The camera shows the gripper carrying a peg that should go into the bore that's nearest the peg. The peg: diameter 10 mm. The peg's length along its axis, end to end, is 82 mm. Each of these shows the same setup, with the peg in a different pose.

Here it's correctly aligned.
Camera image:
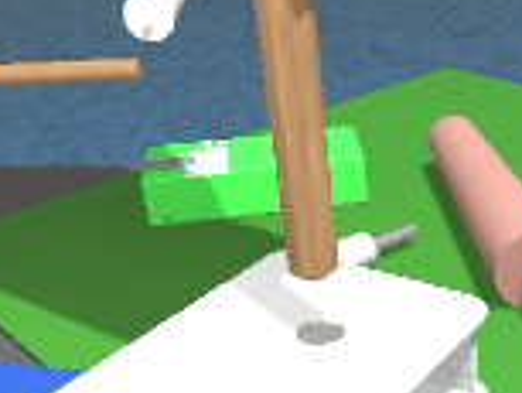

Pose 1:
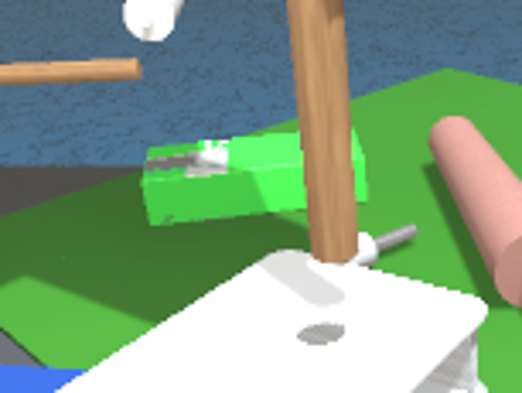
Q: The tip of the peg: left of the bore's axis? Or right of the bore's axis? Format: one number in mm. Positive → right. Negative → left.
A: +5
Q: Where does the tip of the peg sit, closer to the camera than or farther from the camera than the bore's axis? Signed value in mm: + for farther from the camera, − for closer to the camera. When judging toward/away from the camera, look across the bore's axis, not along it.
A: +9
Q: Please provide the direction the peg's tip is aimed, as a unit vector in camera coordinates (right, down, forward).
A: [0.03, 0.85, 0.53]

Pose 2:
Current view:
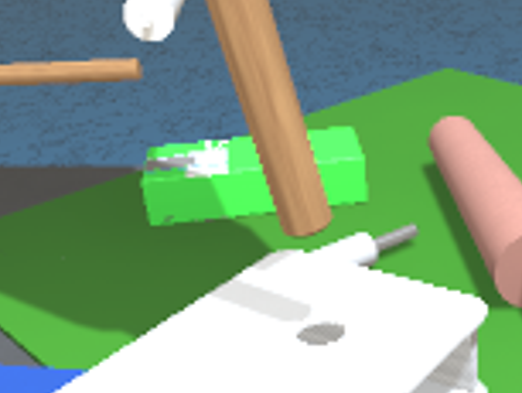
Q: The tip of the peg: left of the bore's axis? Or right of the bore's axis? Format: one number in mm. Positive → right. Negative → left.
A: 0
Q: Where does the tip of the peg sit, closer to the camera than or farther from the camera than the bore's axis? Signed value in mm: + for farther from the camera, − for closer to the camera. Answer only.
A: 0
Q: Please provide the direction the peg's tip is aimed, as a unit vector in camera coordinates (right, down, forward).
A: [0.22, 0.82, 0.53]

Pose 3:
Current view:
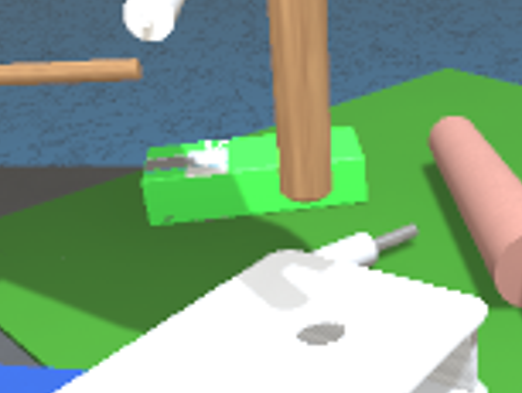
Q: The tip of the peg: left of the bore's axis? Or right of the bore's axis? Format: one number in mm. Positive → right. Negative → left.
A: 0
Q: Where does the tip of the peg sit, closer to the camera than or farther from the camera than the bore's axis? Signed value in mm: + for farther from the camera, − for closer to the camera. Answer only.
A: +3
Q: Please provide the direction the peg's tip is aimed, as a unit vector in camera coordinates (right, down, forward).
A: [-0.01, 0.83, 0.56]
